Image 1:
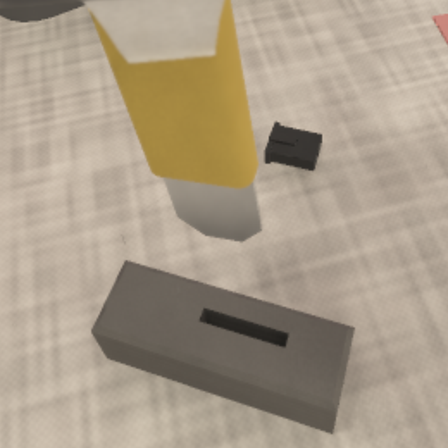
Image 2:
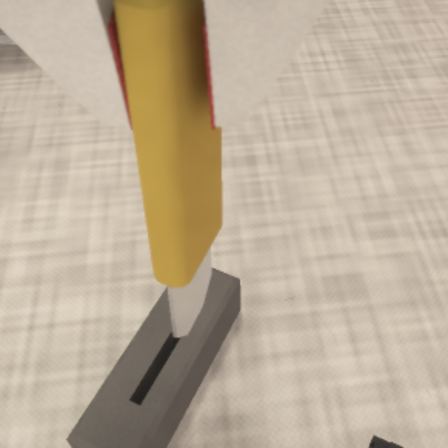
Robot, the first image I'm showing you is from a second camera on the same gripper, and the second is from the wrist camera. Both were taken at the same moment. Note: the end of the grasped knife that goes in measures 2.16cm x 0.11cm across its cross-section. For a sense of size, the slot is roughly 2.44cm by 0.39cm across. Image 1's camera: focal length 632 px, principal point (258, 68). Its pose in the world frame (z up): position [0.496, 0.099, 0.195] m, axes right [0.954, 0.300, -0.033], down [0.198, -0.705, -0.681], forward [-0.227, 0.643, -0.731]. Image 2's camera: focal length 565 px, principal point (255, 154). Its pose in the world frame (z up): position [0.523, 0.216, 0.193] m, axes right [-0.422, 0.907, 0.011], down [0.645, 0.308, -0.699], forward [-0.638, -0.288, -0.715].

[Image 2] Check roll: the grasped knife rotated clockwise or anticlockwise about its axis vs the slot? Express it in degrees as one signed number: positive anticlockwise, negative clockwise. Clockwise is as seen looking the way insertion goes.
+4
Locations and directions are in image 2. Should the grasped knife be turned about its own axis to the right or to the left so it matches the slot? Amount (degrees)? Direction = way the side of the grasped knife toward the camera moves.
Left, 4 degrees
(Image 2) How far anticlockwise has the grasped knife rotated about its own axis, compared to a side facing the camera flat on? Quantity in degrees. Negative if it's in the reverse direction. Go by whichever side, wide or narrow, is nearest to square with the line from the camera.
-29
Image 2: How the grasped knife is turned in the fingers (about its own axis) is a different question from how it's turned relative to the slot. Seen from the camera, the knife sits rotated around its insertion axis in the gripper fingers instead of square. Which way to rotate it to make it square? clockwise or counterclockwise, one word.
counterclockwise
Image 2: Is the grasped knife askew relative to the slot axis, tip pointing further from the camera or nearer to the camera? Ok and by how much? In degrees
Nearer, 3 degrees
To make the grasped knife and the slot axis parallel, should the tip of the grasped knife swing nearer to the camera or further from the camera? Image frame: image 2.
Further
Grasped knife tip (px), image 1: (223, 237)
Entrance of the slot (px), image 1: (243, 327)
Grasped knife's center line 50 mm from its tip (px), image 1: (189, 111)
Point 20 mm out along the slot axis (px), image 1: (239, 296)
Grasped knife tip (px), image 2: (194, 319)
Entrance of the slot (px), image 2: (156, 366)
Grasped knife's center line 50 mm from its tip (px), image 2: (185, 195)
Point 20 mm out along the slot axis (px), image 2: (148, 336)
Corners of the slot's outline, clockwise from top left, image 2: (171, 330), (182, 335), (140, 405), (129, 400)
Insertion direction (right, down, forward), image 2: [-0.01, 0.70, 0.71]
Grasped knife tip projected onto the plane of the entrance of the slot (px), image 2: (200, 359)
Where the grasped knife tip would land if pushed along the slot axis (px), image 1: (230, 281)
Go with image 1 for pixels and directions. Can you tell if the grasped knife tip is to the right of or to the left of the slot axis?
Left
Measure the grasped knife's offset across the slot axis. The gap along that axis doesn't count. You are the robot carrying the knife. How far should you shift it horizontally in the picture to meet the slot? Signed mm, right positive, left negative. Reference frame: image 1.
+2 mm
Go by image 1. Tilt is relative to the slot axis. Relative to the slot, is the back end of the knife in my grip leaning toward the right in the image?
No
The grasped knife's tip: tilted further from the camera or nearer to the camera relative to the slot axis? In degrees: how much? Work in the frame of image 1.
Nearer, 1 degree
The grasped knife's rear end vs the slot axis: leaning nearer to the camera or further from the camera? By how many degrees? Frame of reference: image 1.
Further, 1 degree
